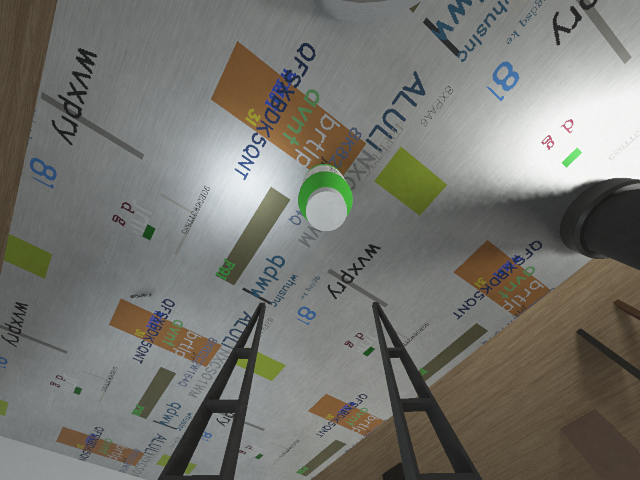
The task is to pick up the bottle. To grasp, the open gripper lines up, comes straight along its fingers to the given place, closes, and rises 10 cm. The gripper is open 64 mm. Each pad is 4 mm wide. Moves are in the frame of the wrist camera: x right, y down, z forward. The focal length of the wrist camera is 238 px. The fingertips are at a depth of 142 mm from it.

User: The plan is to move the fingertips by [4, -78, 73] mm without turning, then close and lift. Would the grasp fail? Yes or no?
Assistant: No

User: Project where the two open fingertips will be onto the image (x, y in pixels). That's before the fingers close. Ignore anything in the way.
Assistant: [288, 196] and [358, 195]

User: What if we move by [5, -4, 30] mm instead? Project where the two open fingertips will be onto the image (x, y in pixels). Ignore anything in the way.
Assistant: [281, 288] and [370, 287]

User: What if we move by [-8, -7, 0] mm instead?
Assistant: [252, 292] and [359, 292]

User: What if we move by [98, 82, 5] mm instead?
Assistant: [425, 434] and [528, 433]

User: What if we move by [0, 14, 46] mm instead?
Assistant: [278, 306] and [359, 306]

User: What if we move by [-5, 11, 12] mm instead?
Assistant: [261, 317] and [360, 316]

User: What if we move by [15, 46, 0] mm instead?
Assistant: [291, 381] and [397, 381]

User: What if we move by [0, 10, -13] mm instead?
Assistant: [260, 329] and [377, 328]

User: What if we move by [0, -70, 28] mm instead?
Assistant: [273, 196] and [363, 196]
